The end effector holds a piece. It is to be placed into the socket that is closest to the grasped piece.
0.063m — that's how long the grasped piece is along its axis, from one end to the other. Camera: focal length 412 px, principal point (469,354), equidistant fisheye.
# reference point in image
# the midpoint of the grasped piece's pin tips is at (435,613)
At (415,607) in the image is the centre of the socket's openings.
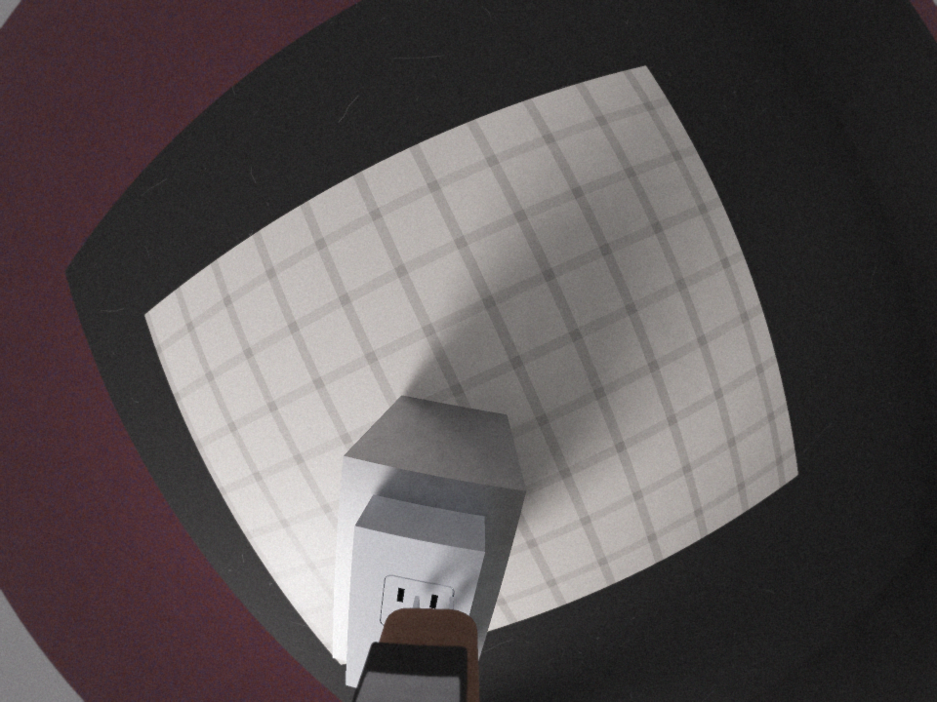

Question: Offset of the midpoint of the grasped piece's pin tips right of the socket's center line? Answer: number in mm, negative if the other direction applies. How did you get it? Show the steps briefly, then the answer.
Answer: Leading end at (435,613), socket at (415,607)
Gap along the axis ≈ 3.1 mm
Pushed straight in, it lands at (436,608)
Its miss has a component of 20.0 px right
Scale that way ≈ 2.63 px/mm
Offset = 20.0 / 2.63 = 7.6 mm
Answer: 7.6
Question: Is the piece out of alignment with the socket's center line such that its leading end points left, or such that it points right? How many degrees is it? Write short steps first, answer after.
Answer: Leading end at (435,613)
10 mm back along its center line: (433,628)
If it were straight, that would be at (432,630)
The difference has a component of 0.3 px right
At about 2.83 px/mm, that's 0.3 / 2.83 = 0.1 mm
Its rear end leans asin(0.1 / 10) = 1° that way, so its leading end points left
Answer: 1° left
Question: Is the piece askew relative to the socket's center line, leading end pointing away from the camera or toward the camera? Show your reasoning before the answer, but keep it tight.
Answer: If it were straight, the piece would be seen about 42° from end-on
It's seen about 36° from end-on
Its rear end leans 42 - 36 = 6° toward the camera, so its leading end points away from the camera
Answer: away
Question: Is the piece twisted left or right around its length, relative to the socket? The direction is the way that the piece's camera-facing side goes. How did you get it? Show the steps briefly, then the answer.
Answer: Across its leading end, its midline runs from (416,612) to (454,613)
Matched to the socket, that would run from (416,609) to (453,616)
So it's rolled about 10° left
Answer: left
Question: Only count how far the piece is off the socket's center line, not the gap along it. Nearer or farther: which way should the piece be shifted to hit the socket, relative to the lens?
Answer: Farther
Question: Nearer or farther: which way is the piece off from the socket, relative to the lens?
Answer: Nearer
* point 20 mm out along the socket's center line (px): (407,642)
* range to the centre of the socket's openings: 16.8 cm
